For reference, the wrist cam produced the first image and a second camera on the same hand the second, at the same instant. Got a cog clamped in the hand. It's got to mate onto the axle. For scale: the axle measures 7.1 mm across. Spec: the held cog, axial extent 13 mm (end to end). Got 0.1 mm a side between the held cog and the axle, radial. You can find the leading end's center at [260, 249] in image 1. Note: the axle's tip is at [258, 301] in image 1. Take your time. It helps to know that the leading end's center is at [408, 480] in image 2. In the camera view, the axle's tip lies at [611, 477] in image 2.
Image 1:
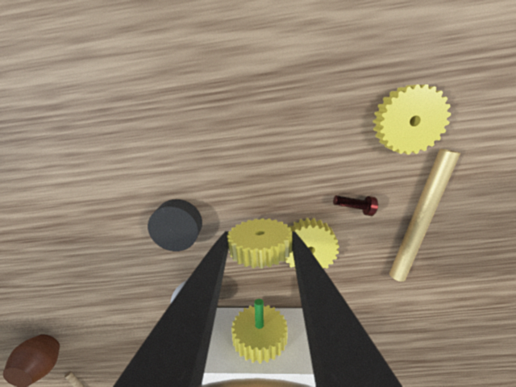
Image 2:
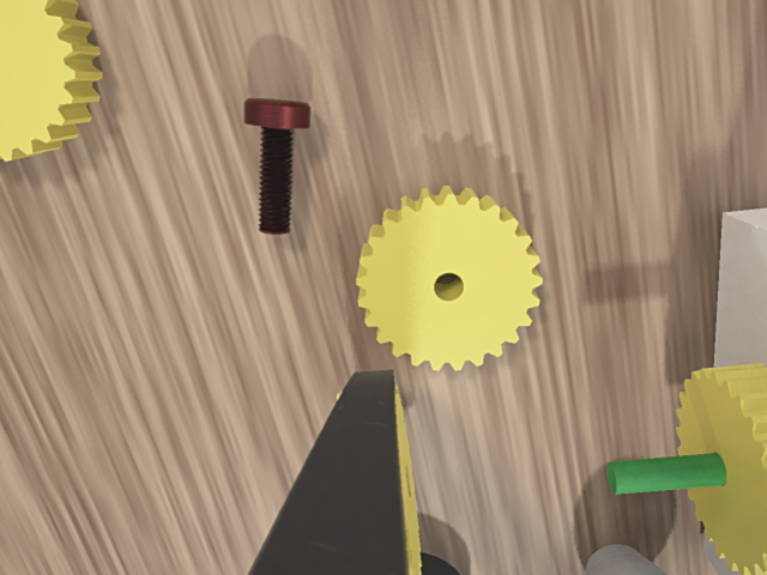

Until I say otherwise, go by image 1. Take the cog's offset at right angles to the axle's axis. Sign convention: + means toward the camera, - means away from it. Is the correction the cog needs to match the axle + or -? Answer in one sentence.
The correction is +.
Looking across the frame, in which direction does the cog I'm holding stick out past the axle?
To the right.
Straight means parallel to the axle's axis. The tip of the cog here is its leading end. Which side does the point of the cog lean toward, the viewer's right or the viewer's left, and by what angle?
The viewer's right, 2.3°
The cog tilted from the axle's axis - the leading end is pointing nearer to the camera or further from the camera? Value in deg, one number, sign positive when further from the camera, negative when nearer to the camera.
0.1
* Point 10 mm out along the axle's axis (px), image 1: [258, 291]
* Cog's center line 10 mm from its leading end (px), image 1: [259, 236]
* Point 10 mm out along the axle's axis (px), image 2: [566, 481]
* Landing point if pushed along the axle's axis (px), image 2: [608, 463]
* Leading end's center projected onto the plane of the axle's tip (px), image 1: [261, 299]
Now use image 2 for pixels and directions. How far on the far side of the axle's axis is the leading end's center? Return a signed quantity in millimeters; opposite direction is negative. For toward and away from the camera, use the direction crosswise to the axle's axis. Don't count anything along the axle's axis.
0
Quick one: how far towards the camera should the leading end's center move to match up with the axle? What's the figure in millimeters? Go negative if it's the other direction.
0
